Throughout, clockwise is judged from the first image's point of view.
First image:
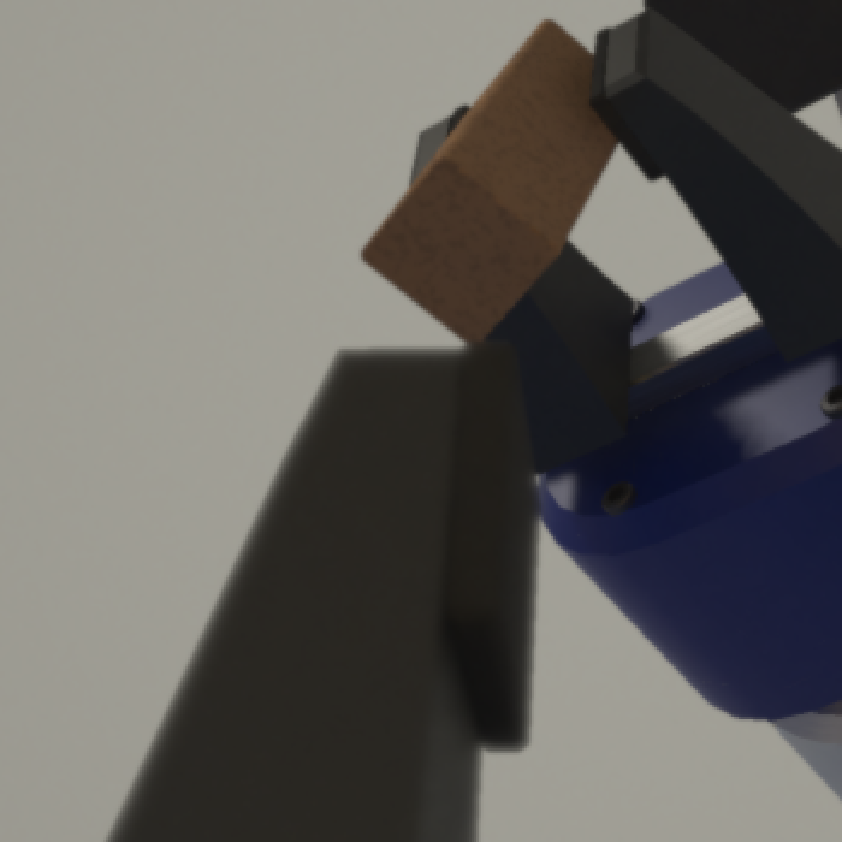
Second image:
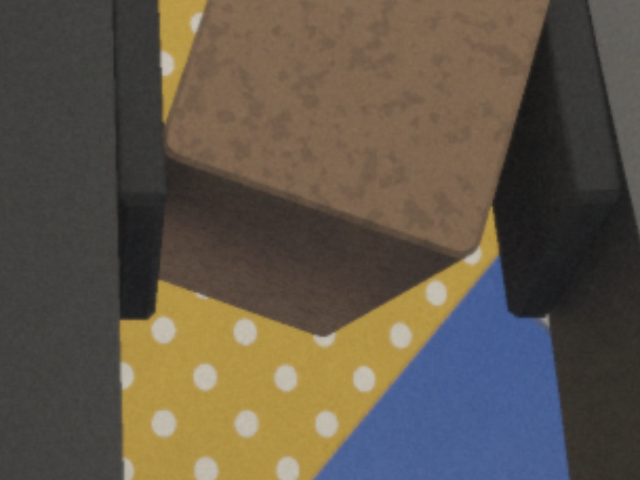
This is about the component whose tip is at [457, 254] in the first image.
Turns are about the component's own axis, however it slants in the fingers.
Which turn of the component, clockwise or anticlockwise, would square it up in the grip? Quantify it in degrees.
clockwise, 20°
